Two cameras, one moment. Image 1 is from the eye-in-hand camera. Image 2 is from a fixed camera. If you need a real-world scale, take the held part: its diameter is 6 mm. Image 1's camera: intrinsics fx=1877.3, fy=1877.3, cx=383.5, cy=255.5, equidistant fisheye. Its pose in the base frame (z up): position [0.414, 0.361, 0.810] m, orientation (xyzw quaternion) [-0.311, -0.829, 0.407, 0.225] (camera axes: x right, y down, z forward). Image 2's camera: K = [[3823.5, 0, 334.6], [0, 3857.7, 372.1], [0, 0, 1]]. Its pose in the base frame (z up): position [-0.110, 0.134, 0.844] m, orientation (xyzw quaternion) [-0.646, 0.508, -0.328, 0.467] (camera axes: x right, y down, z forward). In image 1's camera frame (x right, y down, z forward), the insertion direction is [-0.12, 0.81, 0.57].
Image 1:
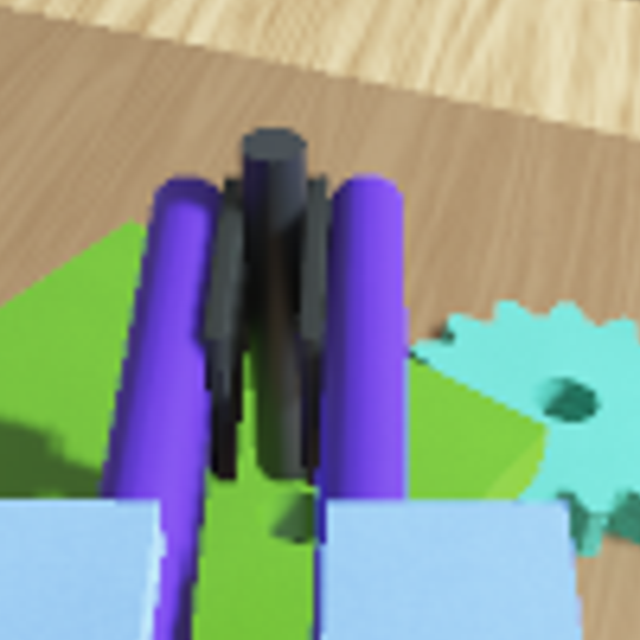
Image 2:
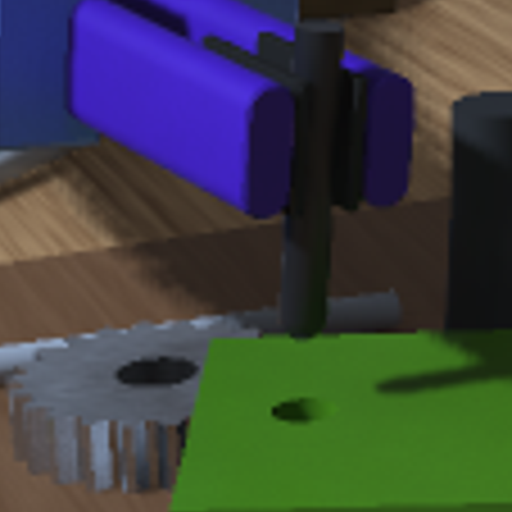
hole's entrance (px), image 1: [296, 516]
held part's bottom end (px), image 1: [285, 477]
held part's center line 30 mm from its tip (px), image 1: [275, 227]
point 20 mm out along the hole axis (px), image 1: [315, 367]
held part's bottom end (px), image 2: [301, 339]
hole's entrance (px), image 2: [303, 410]
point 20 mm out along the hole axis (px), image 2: [294, 254]
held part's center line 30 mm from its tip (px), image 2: [315, 99]
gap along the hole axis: 7.9 mm
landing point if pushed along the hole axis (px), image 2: [304, 400]
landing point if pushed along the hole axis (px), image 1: [278, 533]
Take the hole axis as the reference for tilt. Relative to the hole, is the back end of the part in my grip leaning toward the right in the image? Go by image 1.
No
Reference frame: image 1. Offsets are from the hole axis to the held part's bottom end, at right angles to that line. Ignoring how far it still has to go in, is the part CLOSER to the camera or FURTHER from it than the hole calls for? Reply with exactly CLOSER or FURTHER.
CLOSER
